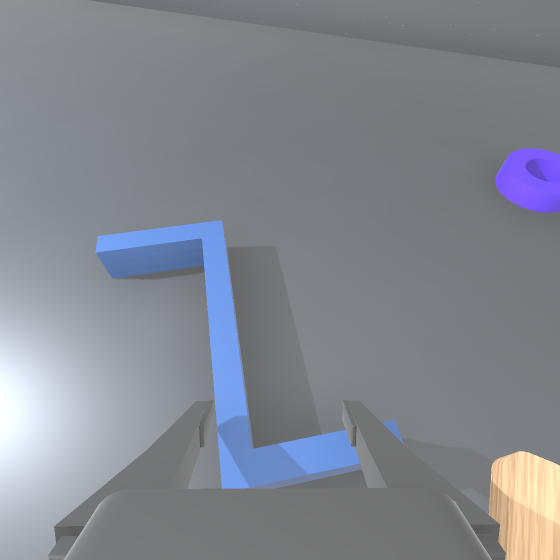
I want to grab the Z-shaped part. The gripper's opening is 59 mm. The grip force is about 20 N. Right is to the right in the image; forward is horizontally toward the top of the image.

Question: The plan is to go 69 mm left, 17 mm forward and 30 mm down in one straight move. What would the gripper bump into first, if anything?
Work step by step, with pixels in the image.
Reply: Path of the gripper's tip: (277, 409) to (154, 392)
Height above the table: 37 mm to 7 mm
After 49 mm, a finger hits the Z-shaped part at (248, 427).
Answer: The Z-shaped part
